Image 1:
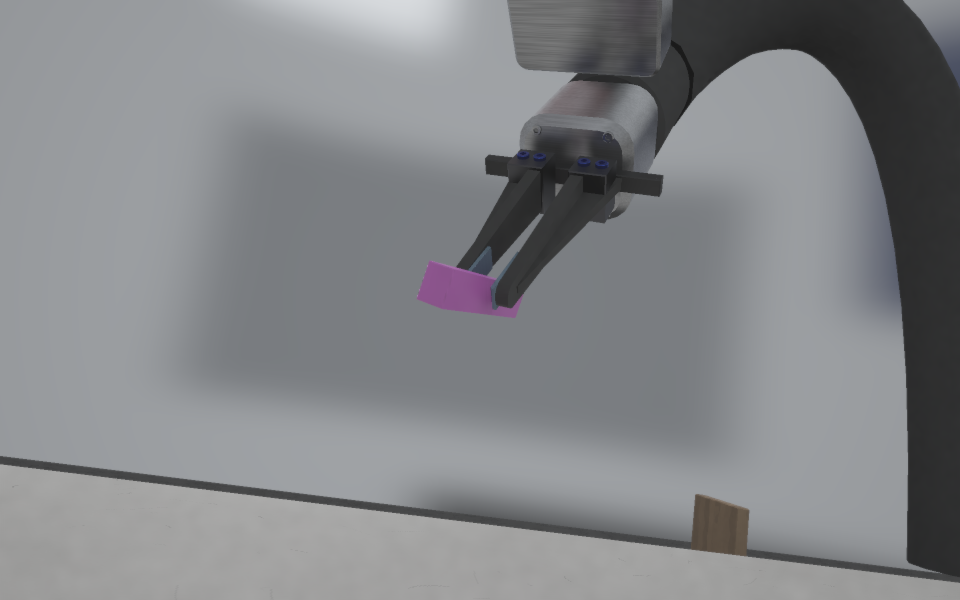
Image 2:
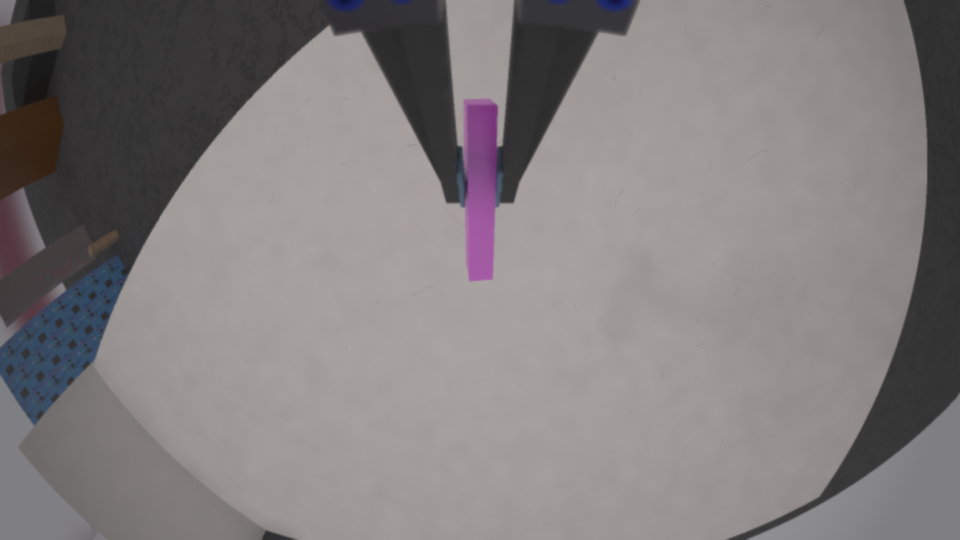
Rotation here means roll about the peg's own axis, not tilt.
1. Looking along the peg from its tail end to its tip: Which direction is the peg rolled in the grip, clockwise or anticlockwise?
Anticlockwise
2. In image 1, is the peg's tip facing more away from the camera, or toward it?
Toward
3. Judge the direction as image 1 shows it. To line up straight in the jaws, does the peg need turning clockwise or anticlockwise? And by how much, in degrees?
8° anticlockwise
